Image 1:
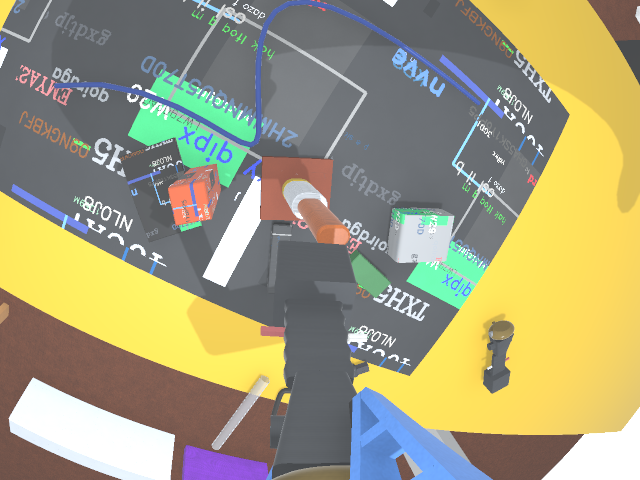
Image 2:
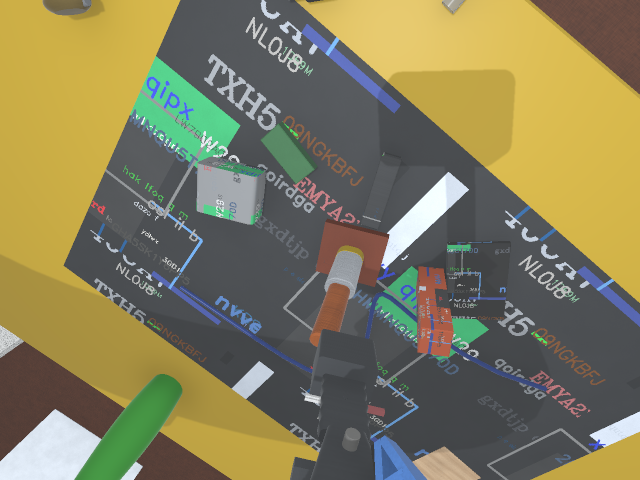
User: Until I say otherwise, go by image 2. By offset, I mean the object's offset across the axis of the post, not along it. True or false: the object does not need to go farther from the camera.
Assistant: False

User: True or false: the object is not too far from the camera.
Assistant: True

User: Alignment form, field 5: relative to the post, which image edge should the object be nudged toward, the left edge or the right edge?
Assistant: Left edge

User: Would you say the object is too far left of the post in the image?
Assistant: No

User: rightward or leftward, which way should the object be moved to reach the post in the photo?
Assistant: leftward

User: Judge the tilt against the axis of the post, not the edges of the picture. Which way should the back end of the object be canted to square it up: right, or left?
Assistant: It should be canted left.

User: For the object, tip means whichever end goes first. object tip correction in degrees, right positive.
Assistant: 7

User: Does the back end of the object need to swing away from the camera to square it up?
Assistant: Yes

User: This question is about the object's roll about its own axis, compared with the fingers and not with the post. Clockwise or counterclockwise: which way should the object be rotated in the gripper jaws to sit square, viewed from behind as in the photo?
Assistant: Clockwise

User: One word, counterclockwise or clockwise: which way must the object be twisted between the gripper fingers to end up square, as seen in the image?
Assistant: clockwise
